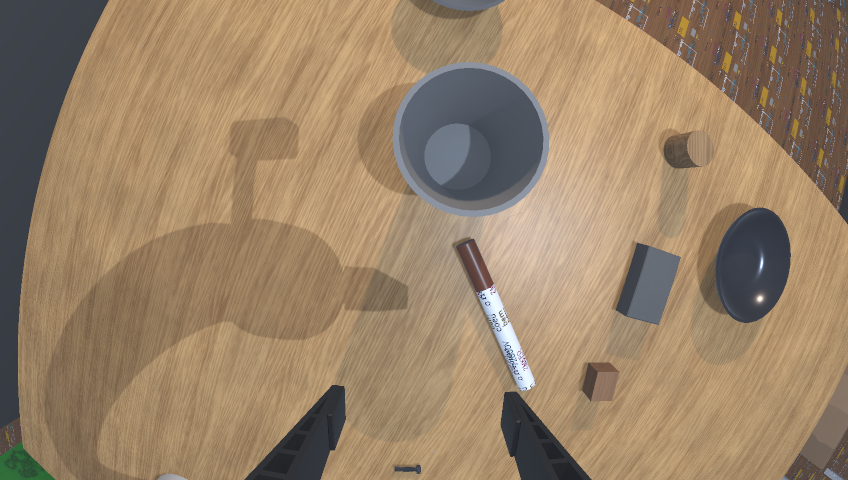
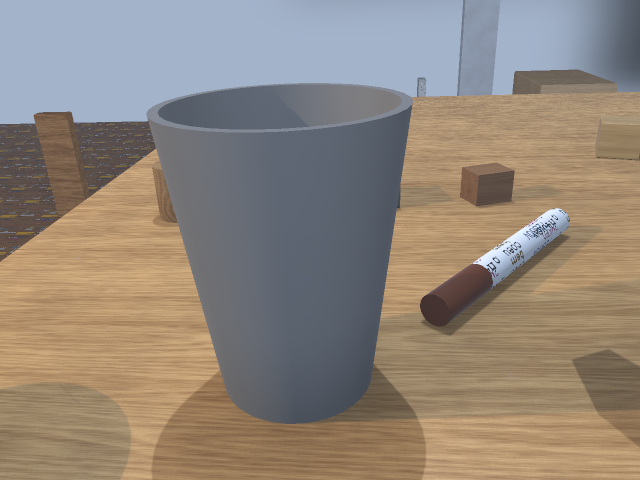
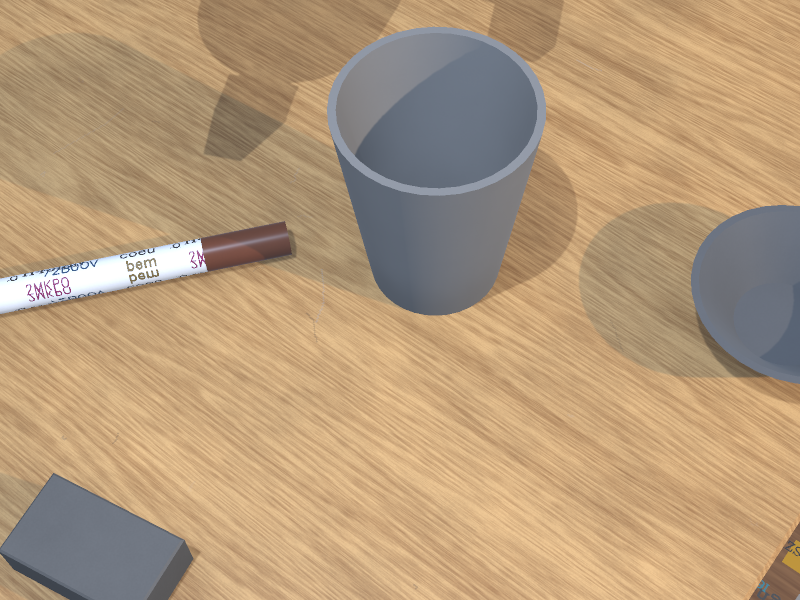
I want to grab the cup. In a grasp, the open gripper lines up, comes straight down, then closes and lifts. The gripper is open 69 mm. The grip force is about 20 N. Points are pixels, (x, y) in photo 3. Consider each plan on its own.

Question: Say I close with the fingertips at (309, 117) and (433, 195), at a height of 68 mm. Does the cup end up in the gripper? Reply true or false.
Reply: true

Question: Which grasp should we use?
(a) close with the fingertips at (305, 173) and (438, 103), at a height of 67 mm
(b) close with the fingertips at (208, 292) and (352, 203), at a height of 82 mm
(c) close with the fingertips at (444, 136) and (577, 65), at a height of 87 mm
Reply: (c)

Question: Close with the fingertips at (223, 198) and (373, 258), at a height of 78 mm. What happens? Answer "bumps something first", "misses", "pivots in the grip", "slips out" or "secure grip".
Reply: misses

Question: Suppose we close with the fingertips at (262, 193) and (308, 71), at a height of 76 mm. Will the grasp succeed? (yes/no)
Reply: no
